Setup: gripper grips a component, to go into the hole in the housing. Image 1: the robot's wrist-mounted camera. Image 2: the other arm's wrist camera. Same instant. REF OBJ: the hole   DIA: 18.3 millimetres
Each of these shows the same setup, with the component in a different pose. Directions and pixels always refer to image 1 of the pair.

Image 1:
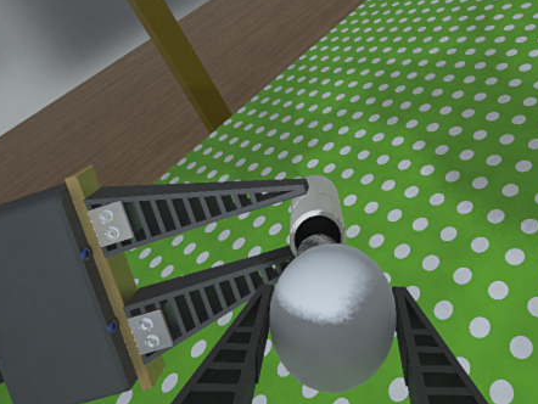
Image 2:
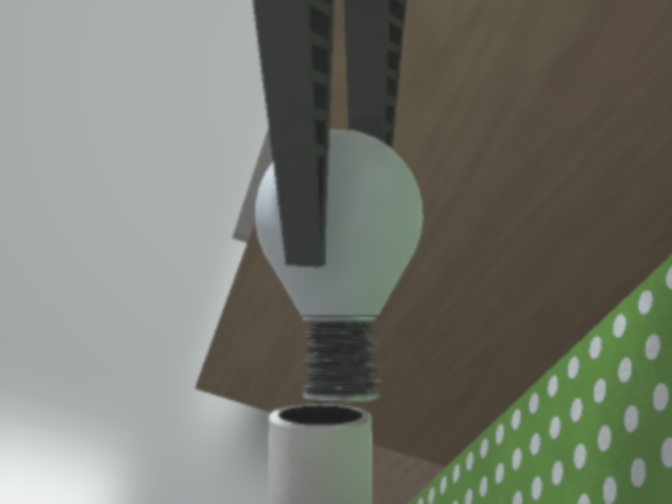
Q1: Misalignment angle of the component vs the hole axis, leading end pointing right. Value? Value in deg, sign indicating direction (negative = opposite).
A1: -5
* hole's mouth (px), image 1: (317, 238)
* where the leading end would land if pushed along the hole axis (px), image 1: (317, 251)

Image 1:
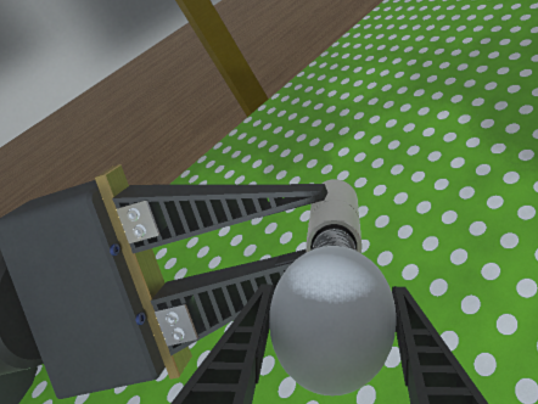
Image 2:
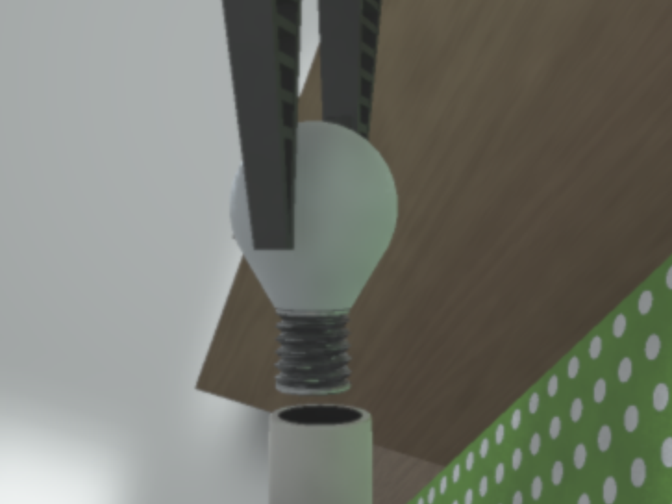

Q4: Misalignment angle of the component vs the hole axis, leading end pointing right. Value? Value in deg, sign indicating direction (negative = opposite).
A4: 0
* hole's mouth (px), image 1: (334, 247)
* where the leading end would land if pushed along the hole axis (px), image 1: (334, 242)

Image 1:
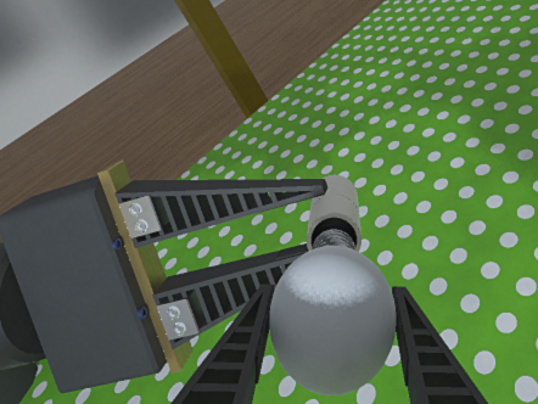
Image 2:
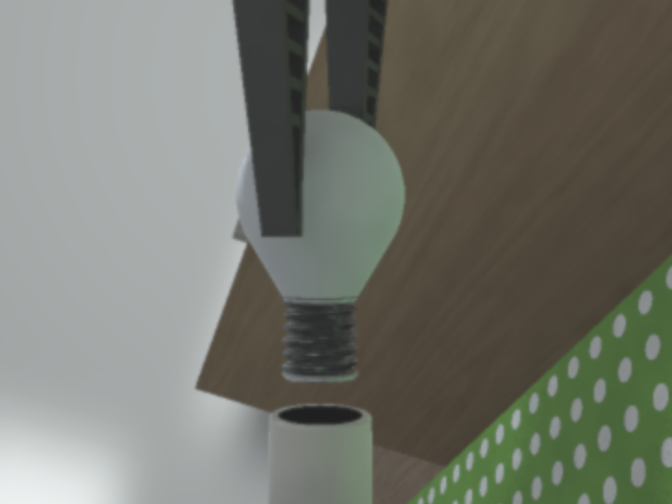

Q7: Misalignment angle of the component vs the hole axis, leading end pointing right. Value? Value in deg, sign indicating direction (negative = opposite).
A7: 0
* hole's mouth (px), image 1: (334, 240)
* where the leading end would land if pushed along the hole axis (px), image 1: (334, 240)

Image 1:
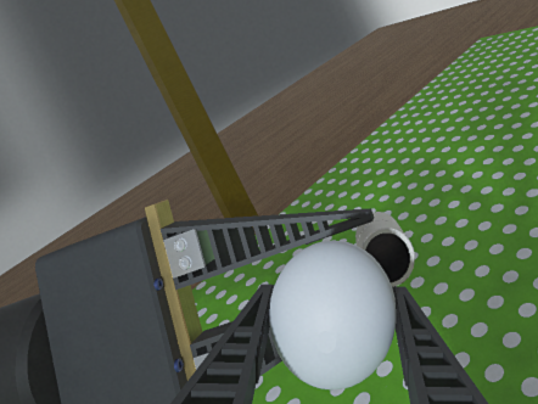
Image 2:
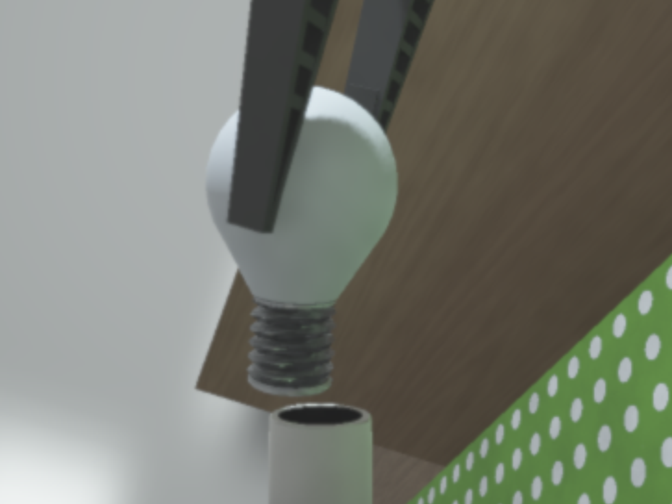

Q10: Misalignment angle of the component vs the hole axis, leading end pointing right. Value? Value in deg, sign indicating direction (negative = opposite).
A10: 5
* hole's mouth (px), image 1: (387, 257)
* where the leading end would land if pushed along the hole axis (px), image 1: (342, 257)
